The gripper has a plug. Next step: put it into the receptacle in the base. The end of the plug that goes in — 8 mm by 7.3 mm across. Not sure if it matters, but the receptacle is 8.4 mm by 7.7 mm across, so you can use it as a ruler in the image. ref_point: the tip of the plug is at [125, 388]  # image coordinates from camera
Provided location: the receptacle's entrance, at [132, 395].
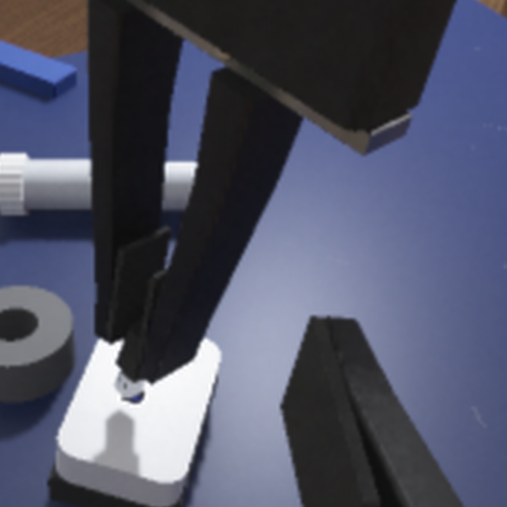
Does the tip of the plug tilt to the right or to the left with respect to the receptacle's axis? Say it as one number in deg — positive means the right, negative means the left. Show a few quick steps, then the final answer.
Tip at [125, 388]
10 mm back along its center line: [133, 370]
If it were straight, that would be at [129, 367]
The difference has a component of 4.6 px to the right
At about 3.07 px/mm, that's 4.6 / 3.07 = 1.5 mm
Its back end leans asin(1.5 / 10) = 9° that way, so its tip points to the left
Final answer: -9
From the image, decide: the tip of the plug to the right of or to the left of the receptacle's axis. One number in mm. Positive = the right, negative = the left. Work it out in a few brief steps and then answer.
Tip at [125, 388], receptacle at [132, 395]
Gap along the axis ≈ 6.7 mm
Pushed straight in, it lands at [123, 401]
Its miss has a component of 8.2 px to the left
Scale that way ≈ 2.95 px/mm
Offset = 8.2 / 2.95 = 2.8 mm
Final answer: -2.8
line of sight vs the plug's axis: 38°
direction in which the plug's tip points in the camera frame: [-0.28, 0.64, 0.72]
